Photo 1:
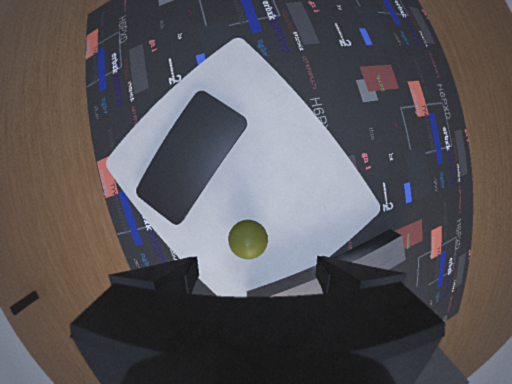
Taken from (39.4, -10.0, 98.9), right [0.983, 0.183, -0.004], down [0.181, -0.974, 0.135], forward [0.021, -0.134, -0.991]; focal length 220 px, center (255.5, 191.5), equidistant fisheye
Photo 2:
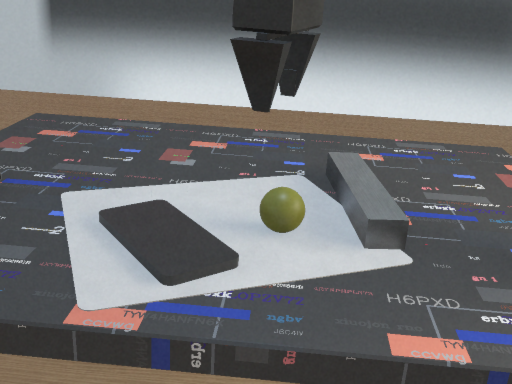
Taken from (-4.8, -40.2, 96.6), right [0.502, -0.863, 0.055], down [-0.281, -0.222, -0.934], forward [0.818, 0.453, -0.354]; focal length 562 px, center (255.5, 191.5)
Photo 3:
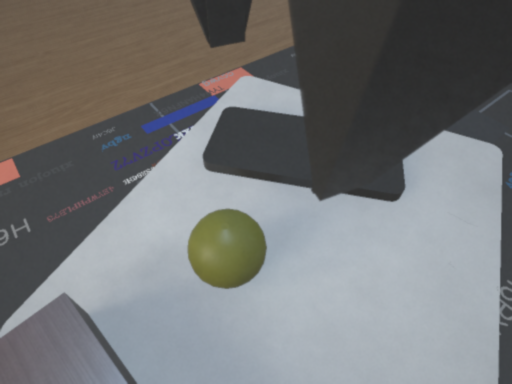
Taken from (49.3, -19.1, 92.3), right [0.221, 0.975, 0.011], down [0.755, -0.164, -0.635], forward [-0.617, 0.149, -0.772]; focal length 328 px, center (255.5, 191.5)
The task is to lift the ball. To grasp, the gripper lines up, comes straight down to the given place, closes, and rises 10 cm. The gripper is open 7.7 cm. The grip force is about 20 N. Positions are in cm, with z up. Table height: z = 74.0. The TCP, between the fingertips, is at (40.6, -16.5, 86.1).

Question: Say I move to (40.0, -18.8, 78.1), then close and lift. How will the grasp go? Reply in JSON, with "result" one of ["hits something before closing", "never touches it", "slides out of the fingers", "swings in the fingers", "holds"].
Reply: {"result": "slides out of the fingers"}

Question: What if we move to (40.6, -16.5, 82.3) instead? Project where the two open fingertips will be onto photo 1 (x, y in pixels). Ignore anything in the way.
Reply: (209, 245) and (304, 244)

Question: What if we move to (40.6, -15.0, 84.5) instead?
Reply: (206, 237) and (315, 236)

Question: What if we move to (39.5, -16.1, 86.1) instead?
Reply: (183, 256) and (302, 257)

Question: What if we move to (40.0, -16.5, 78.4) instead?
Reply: (212, 229) and (290, 229)
